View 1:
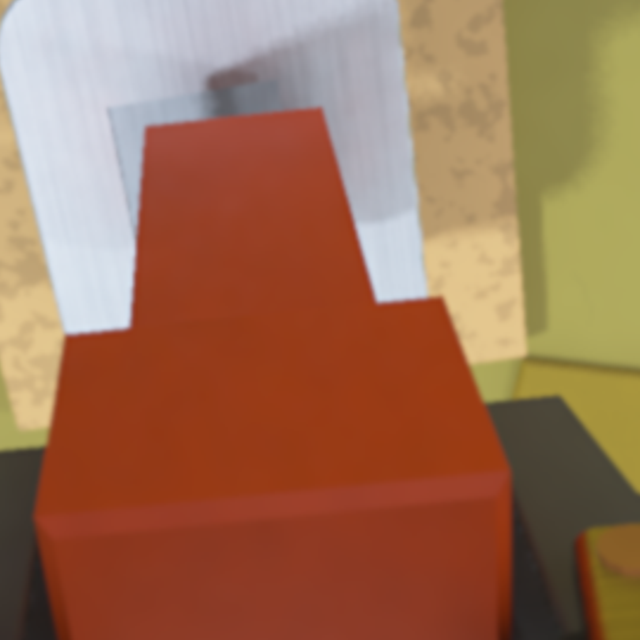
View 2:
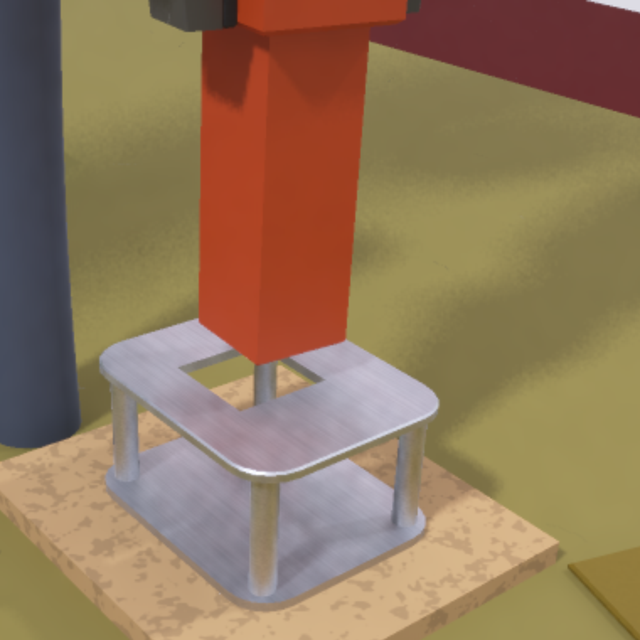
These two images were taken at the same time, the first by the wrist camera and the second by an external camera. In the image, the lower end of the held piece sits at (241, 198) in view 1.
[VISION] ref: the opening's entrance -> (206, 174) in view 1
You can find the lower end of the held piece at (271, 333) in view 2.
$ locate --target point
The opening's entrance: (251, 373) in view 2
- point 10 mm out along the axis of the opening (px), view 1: (205, 205)
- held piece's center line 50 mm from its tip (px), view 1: (263, 416)
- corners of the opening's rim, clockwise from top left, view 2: (177, 367), (261, 340), (325, 380), (240, 411)
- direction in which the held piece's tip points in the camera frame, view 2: [-0.07, 0.87, 0.49]
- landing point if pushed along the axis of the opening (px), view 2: (270, 369)
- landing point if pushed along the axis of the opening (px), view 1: (240, 175)
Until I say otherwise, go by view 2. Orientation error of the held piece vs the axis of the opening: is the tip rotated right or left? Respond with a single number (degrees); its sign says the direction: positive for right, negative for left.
-1
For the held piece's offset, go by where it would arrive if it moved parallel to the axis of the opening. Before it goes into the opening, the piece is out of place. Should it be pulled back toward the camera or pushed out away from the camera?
Pulled back
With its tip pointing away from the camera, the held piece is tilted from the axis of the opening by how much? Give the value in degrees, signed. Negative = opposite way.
-1
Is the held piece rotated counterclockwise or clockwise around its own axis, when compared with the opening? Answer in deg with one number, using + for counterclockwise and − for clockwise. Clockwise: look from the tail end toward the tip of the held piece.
-4
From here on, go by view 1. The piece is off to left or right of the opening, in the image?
Right
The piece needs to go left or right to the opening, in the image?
Left
